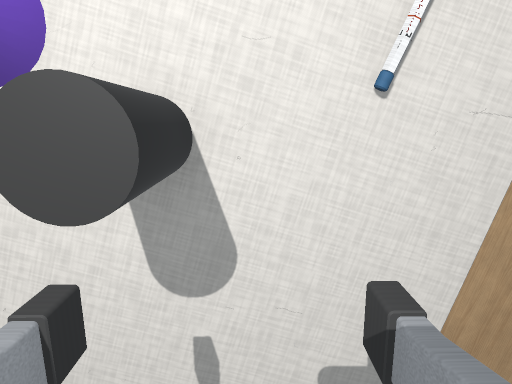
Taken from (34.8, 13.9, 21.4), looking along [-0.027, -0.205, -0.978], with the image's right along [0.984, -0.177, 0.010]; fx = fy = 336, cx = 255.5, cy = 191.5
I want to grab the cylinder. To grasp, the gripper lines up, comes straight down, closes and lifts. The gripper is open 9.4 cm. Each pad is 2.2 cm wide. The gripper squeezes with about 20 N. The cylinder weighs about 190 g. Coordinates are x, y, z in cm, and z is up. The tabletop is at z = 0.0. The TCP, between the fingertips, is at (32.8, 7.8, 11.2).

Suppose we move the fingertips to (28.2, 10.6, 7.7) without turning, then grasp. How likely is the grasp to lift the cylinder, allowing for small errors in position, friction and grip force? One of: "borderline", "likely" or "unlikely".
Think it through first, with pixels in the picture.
Open fingertips: (1, 229) and (223, 227)
Their height above the table: 7.7 cm
Way in: clear.
The fingers overlap it by 2.5 cm from their tips.
They meet a corner or a slope.
That's too steep for friction to hold.
Answer: unlikely

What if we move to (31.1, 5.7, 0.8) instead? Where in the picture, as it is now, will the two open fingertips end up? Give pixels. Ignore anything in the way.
(147, 259) and (291, 257)

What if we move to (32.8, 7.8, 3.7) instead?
(150, 239) and (320, 238)

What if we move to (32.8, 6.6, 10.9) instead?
(98, 341) and (364, 338)

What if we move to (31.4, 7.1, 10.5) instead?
(63, 328) and (322, 325)
